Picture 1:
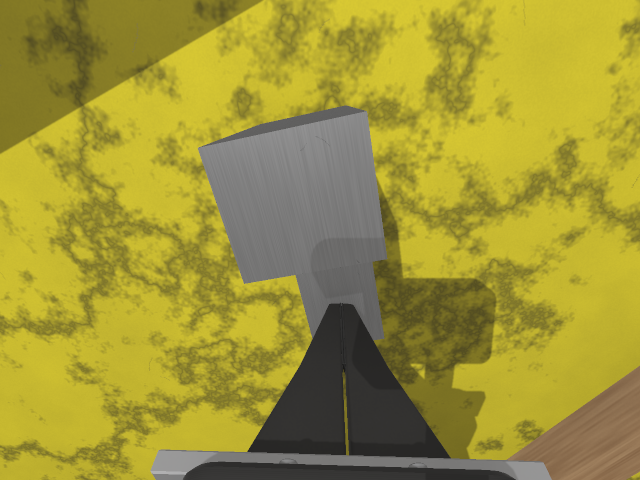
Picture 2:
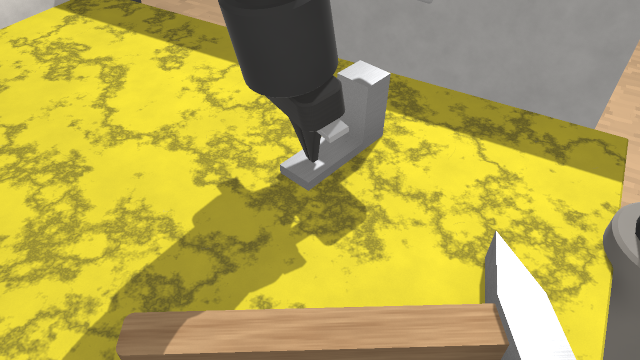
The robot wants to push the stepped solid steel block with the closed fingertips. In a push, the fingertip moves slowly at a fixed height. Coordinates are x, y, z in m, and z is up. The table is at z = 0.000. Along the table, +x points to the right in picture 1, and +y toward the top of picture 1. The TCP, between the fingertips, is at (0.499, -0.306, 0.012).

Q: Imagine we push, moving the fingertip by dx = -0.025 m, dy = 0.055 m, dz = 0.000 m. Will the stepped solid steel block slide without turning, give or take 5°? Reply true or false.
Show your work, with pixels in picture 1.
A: The push goes from (340, 307) to (282, 190).
In picture 1, it goes mostly up.
The center of mass is at (316, 205). Projected to the push's height, it's at (317, 193).
The push's line passes left of the center of mass.
Pushing up, left of the center of mass, turns it clockwise.
Answer: false

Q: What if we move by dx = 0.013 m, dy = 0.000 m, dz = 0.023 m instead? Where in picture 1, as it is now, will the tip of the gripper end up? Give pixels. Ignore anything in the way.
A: (375, 341)

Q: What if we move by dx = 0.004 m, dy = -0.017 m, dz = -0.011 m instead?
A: (346, 323)
